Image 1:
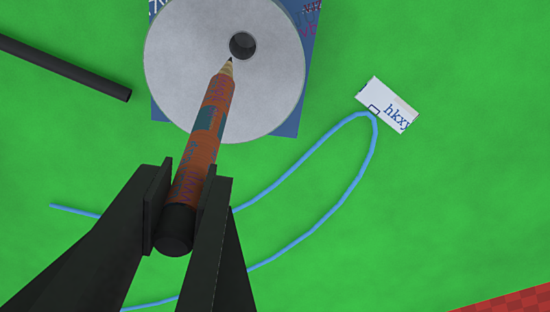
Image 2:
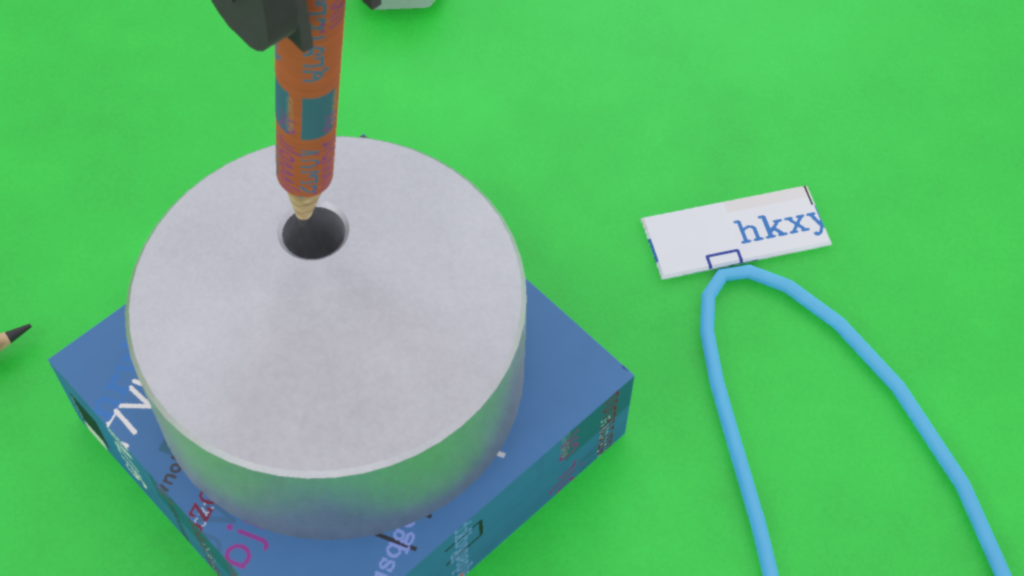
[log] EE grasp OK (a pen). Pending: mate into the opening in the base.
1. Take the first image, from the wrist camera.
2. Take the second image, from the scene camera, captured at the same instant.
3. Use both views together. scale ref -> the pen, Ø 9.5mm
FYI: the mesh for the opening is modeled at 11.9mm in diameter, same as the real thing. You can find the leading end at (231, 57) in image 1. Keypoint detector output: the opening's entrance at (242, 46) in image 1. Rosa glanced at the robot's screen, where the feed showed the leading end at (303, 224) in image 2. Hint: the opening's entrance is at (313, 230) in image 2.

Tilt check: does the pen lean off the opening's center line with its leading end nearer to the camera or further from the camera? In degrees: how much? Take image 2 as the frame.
12° further
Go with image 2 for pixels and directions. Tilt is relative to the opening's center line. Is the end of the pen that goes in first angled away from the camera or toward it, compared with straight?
away
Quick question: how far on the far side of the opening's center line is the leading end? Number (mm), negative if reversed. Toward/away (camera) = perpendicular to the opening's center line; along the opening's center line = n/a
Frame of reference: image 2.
-4.7
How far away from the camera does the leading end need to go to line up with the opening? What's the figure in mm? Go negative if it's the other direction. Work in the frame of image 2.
4.7
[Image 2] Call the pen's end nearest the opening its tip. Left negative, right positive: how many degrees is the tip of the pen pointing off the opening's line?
-5°
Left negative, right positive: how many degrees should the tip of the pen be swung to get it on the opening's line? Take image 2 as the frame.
5°
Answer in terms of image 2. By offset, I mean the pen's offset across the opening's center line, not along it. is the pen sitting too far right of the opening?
no
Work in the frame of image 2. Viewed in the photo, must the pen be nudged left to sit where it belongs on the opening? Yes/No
No
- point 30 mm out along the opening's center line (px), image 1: (236, 64)
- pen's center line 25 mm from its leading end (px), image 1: (221, 88)
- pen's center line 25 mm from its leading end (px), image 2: (305, 164)
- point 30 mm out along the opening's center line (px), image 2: (294, 131)
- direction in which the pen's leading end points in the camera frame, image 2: [-0.14, 0.36, 0.92]
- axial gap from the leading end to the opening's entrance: 9.0 mm
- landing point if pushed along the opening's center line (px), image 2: (308, 252)
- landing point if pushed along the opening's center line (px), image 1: (233, 52)
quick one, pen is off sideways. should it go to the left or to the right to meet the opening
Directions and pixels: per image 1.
to the right
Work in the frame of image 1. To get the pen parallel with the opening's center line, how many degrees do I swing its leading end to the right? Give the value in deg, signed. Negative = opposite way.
-3
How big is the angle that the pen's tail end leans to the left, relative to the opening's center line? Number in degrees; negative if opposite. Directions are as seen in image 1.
3
